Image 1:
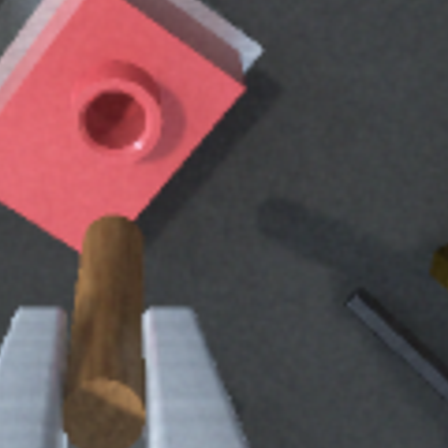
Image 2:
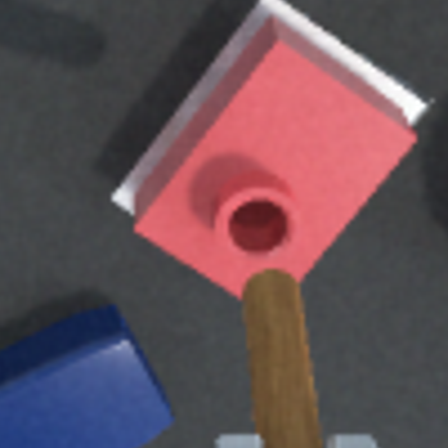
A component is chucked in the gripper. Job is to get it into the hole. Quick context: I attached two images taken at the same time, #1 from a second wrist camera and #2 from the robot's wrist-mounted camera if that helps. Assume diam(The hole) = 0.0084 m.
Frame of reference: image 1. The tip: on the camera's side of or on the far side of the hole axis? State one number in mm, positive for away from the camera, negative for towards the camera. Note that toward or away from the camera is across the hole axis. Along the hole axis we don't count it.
+3.1
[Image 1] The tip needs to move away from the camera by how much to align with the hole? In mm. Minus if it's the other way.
-3.1
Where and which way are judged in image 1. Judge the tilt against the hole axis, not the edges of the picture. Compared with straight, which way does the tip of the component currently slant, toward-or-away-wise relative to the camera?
Away from the camera
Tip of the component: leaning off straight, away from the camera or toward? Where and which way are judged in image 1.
Away
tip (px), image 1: [113, 243]
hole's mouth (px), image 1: [114, 123]
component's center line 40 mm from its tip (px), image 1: [104, 386]
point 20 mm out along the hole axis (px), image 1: [110, 193]
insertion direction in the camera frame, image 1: [0.03, -0.56, 0.83]
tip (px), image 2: [271, 292]
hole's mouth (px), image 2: [258, 228]
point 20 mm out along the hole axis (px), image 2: [270, 290]
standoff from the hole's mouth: 26.8 mm
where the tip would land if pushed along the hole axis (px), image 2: [255, 208]
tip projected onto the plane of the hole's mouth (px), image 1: [118, 144]
